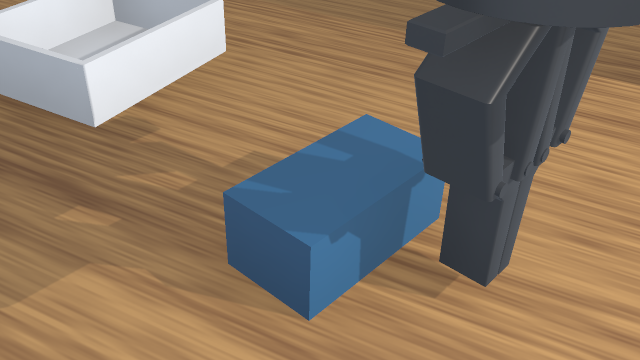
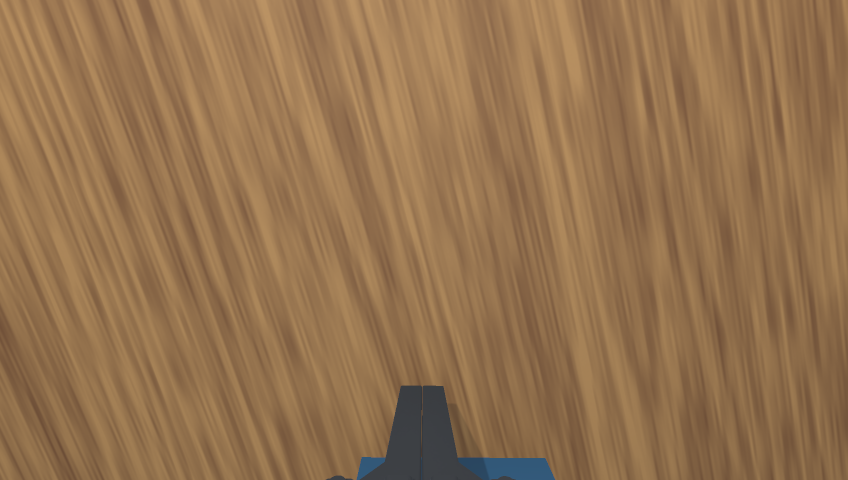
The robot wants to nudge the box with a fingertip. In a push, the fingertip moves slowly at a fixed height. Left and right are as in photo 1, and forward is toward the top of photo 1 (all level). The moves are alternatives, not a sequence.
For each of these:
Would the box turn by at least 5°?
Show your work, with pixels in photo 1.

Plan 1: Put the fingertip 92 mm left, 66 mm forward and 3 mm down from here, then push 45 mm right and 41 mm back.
Center of mass: (340, 206)
Path: (229, 159) to (335, 221)
The line of the push goes through the center of mass.
That leaves almost no lever to turn it.
Answer: No

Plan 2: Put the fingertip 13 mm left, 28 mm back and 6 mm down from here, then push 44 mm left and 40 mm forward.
Center of mass: (340, 206)
Path: (447, 336) to (310, 250)
Looking along the push, its line passes 16 mm left of the center of mass.
Pushing on the left turns it clockwise.
Answer: Yes

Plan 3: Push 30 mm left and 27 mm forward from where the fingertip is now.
Center of mass: (340, 206)
Path: (473, 262) to (381, 212)
Looking along the push, its line passes 13 mm right of the center of mass.
Pushing on the right turns it counterclockwise.
Answer: Yes

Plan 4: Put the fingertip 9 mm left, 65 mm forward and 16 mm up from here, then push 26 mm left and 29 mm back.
Center of mass: (340, 206)
Path: (428, 127) to (370, 164)
The line of the push goes through the center of mass.
That leaves almost no lever to turn it.
Answer: No

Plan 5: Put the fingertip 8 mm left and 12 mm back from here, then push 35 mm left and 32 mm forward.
Center of mass: (340, 206)
Path: (458, 285) to (347, 222)
Looking along the push, its line passes 1 mm left of the center of mass.
That leaves almost no lever to turn it.
Answer: No

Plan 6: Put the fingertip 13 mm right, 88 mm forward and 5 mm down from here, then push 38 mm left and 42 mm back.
Center of mass: (340, 206)
Path: (463, 142) to (389, 193)
The line of the push goes through the center of mass.
That leaves almost no lever to turn it.
Answer: No

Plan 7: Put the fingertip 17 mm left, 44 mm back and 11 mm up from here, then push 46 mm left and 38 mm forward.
Center of mass: (340, 206)
Path: (451, 337) to (291, 246)
Looking along the push, its line passes 34 mm left of the center of mass.
Pushing on the left turns it clockwise.
Answer: Yes

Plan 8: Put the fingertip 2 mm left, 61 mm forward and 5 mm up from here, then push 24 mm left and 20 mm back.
Center of mass: (340, 206)
Path: (443, 155) to (391, 181)
The line of the push goes through the center of mass.
That leaves almost no lever to turn it.
Answer: No
